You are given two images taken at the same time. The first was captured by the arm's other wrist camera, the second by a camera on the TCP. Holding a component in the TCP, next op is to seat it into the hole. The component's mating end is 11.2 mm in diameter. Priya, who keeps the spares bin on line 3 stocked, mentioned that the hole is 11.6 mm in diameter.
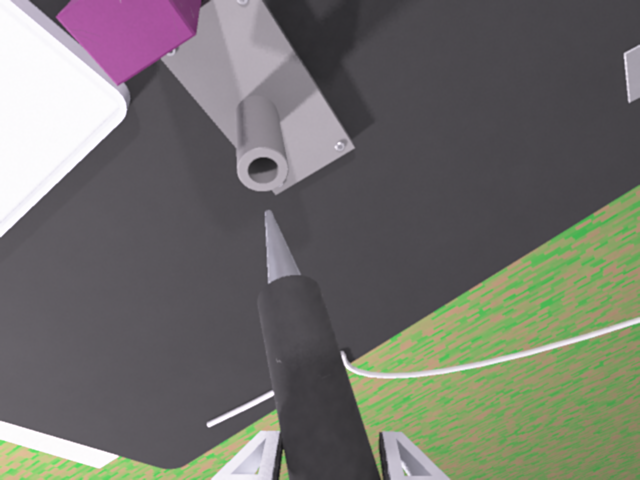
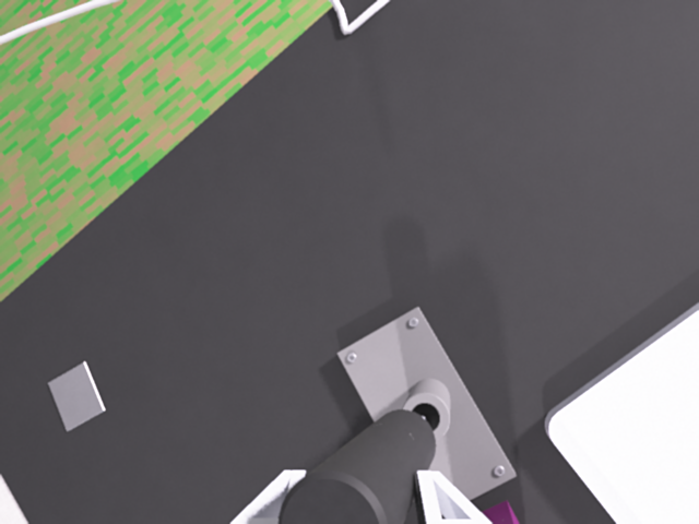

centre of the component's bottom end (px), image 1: (268, 212)
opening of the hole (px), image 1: (263, 170)
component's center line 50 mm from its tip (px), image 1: (297, 328)
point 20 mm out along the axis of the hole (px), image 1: (267, 201)
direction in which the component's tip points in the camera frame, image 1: [-0.23, -0.65, 0.73]
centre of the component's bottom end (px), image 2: (422, 419)
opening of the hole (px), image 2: (425, 417)
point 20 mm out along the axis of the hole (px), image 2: (422, 429)
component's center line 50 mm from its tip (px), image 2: (395, 452)
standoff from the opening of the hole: 21.4 mm
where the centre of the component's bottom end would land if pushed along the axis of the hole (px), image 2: (425, 408)
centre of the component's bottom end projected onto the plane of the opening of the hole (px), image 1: (264, 178)
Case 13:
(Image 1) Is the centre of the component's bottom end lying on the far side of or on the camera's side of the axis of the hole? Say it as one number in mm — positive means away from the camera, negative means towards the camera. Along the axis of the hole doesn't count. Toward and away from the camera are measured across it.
3.5
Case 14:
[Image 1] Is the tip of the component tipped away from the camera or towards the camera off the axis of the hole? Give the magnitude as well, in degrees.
towards, 2°
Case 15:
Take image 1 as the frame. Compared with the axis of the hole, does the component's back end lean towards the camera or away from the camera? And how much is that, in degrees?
away, 2°
